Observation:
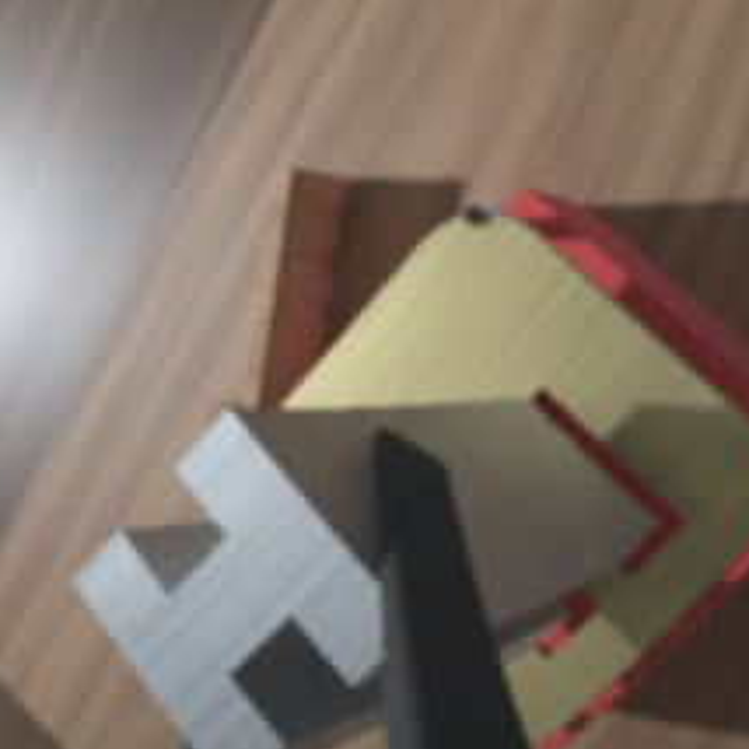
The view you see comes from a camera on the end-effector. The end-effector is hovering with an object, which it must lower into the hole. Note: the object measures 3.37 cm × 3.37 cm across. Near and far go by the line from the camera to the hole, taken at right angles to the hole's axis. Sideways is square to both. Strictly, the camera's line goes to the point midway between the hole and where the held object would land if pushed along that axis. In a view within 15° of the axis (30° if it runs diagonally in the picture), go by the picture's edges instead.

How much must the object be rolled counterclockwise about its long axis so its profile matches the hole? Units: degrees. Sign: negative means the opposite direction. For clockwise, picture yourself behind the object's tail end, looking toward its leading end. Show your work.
Across its leading end, its midline runs from (466, 463) to (593, 590)
Matched to the hole, that would run from (466, 463) to (593, 590)
So it's rolled about 0°
So: 0

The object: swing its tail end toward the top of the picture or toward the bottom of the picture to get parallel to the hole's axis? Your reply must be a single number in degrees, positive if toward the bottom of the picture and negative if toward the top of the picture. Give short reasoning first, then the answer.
Leading end at (528, 526)
50 mm back along its center line: (392, 566)
If it were straight, that would be at (392, 566)
The difference has a component of 0.3 px toward the top of the picture
At about 6.77 px/mm, that's 0.3 / 6.77 = 0.0 mm
Its tail end leans asin(0.0 / 50) = 0° that way
So: 0

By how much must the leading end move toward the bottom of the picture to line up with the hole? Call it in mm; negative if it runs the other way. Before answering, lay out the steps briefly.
Leading end at (528, 526), hole at (545, 524)
Gap along the axis ≈ 9.8 mm
Pushed straight in, it lands at (548, 519)
Its miss has a component of 3.8 px toward the top of the picture
Scale that way ≈ 5.17 px/mm
Offset = 3.8 / 5.17 = 0.7 mm
So: +0.7

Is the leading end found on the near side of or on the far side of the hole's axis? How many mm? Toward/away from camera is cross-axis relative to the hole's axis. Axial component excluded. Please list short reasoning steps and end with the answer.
Leading end at (528, 526), hole at (545, 524)
Gap along the axis ≈ 9.8 mm
Pushed straight in, it lands at (548, 519)
Its miss has a component of 4.6 px to the near side
Scale that way ≈ 5.1 px/mm
Offset = 4.6 / 5.1 = 0.9 mm
So: near side, 0.9 mm

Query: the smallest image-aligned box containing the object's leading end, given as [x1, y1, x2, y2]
[420, 398, 644, 651]
